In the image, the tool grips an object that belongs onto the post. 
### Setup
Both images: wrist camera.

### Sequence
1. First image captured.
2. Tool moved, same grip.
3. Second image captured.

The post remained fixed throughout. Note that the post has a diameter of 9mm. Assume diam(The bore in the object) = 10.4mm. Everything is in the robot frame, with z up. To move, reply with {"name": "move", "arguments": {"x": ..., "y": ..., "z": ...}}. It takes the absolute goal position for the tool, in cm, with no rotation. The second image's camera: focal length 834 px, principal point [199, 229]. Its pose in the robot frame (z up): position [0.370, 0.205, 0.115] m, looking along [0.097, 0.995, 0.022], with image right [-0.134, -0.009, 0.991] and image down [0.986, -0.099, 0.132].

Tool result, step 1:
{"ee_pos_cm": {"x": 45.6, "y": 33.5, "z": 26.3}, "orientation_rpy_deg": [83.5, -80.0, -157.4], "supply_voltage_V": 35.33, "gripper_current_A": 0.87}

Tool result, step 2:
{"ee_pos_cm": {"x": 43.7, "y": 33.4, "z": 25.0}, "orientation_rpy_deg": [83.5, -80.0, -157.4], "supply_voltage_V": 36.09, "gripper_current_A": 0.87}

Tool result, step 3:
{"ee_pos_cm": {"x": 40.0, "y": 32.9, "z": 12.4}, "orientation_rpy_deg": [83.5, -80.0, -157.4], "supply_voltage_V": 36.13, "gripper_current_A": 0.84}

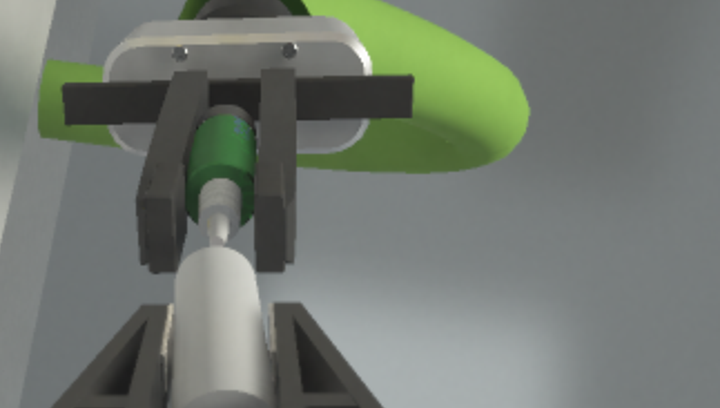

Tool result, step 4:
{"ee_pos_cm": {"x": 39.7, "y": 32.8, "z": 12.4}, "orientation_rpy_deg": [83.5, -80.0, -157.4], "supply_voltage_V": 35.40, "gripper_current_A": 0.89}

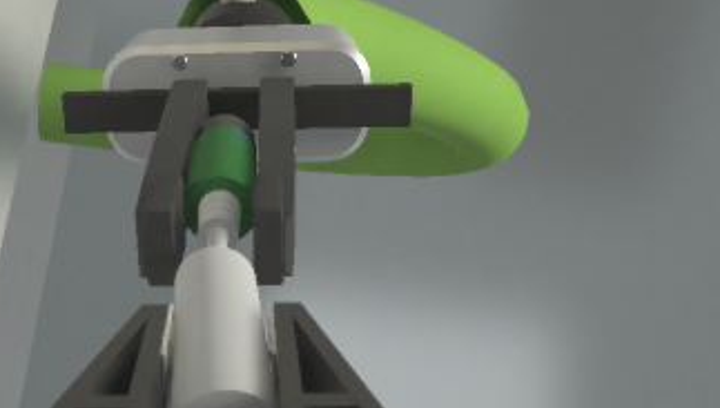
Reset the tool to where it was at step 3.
{"name": "move", "arguments": {"x": 40.0, "y": 32.9, "z": 12.4}}
